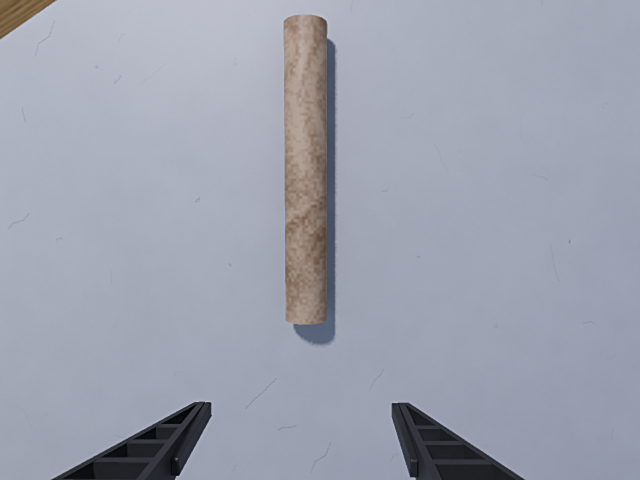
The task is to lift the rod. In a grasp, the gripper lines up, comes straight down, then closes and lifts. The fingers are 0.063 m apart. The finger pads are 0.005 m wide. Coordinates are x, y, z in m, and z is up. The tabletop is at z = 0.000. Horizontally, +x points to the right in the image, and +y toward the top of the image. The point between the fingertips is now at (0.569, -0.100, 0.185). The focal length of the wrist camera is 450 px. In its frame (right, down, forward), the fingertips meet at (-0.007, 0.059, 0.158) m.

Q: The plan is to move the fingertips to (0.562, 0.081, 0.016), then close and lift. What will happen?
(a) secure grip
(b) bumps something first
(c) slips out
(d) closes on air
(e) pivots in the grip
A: a

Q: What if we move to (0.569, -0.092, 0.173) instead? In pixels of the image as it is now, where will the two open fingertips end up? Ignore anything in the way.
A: (219, 373) and (387, 374)

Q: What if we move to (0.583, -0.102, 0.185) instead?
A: (251, 416) and (431, 416)

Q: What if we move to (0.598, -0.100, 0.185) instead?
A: (295, 409) and (475, 410)

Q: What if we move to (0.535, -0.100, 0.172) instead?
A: (132, 393) and (297, 394)

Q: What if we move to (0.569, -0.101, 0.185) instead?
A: (212, 412) and (391, 413)

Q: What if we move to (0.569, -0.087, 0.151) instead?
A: (231, 342) and (380, 343)

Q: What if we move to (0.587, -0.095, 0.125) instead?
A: (280, 343) and (410, 343)
